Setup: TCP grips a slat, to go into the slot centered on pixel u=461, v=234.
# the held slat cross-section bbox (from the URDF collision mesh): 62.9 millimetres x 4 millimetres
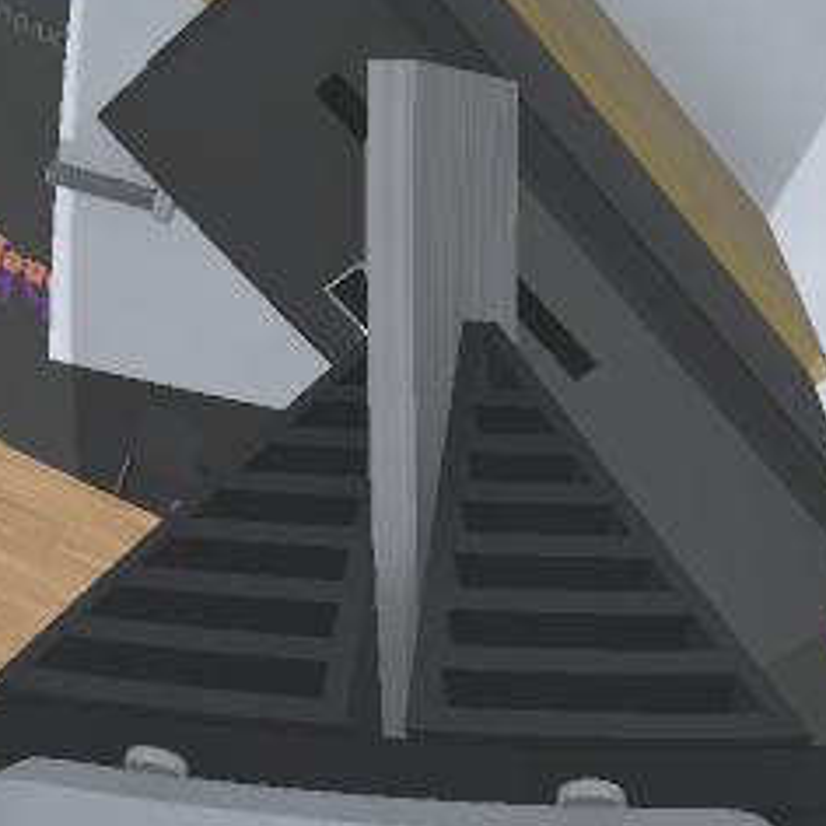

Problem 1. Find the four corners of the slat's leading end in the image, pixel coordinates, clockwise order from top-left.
(490, 81), (519, 81), (515, 516), (489, 515)
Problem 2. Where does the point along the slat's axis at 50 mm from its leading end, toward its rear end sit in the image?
(438, 380)
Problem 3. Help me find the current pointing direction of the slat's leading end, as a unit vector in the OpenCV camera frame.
[0.06, -0.09, 0.99]
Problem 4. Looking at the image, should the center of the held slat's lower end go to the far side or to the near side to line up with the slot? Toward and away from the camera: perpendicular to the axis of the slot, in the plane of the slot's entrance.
near side
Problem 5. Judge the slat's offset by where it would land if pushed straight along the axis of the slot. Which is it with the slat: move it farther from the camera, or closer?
Move it closer to the camera, 1.7 mm.
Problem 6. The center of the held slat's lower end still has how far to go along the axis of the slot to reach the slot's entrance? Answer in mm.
19.1 mm
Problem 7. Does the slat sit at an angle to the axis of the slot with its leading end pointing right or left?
right
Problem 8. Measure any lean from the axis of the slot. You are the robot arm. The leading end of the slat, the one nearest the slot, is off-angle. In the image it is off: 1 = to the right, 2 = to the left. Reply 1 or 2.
1
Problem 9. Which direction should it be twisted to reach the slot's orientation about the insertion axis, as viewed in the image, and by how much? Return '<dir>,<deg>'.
counterclockwise,38
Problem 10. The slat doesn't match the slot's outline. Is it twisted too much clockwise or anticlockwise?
clockwise
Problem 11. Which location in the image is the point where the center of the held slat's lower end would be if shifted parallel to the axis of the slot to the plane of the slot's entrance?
(505, 248)
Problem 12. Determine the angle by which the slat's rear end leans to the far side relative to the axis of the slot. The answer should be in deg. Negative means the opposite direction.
-18
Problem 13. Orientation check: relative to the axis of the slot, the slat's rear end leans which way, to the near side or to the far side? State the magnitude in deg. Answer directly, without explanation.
near side, 18°
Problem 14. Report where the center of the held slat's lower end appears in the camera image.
(502, 304)
